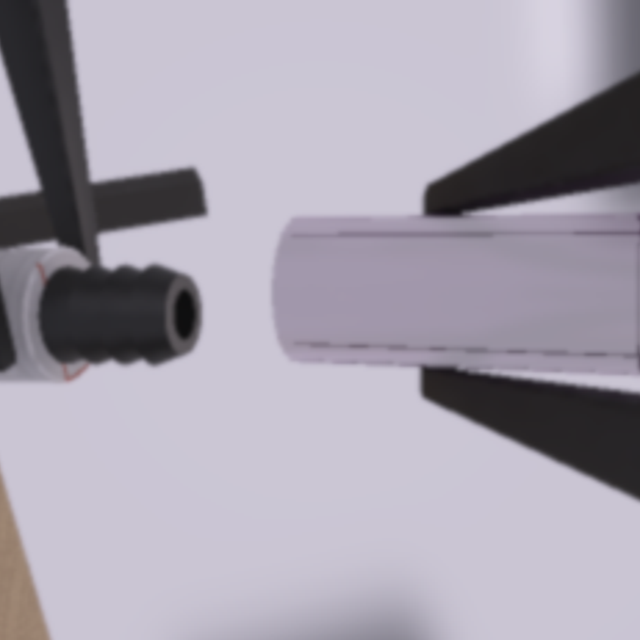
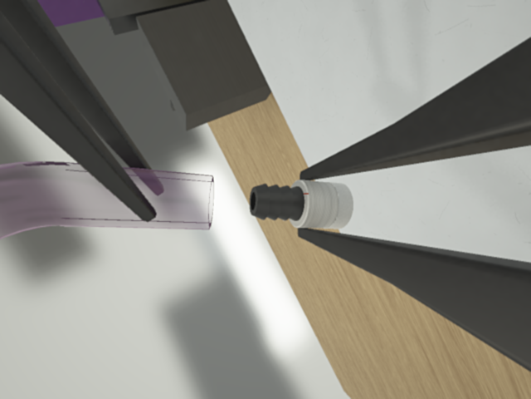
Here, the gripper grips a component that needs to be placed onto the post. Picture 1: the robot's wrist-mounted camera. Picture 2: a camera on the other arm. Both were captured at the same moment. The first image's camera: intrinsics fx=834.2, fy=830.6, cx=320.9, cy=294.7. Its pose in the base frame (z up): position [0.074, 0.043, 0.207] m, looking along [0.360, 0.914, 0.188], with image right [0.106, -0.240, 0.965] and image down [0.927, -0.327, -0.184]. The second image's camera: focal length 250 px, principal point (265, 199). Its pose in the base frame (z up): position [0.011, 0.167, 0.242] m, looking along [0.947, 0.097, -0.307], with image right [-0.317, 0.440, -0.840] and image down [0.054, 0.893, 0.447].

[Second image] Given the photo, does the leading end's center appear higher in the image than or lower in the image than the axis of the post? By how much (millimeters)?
1.5 mm lower
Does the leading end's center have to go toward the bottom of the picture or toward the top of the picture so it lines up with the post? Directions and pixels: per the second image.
Up
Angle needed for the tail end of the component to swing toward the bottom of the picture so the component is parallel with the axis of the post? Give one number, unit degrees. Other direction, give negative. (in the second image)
+0.4
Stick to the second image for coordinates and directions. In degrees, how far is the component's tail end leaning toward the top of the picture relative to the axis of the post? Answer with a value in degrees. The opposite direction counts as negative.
+0.4
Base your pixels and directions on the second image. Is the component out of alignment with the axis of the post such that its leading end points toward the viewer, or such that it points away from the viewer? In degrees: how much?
1.5° toward
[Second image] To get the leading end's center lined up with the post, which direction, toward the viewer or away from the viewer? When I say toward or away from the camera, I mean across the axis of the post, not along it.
Away
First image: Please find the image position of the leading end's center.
(296, 289)
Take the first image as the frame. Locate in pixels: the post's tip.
(184, 314)
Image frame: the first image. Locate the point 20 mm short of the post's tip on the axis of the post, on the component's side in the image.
(296, 314)
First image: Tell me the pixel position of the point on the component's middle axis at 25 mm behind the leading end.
(450, 291)
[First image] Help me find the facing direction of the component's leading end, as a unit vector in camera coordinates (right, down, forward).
[-0.96, -0.02, 0.29]
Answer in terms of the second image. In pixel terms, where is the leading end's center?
(211, 202)
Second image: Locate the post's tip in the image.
(253, 201)
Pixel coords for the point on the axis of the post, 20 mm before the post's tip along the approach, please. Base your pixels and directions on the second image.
(210, 198)
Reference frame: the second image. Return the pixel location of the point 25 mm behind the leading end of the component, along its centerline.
(148, 198)
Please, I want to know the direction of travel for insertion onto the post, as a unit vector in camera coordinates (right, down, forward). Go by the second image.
[0.94, 0.05, 0.33]
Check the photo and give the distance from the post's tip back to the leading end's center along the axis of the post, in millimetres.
20.0
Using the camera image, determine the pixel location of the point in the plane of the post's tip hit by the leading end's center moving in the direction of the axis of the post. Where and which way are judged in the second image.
(255, 204)
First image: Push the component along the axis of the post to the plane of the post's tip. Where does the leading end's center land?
(185, 290)
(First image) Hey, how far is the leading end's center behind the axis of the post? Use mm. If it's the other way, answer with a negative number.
+0.2
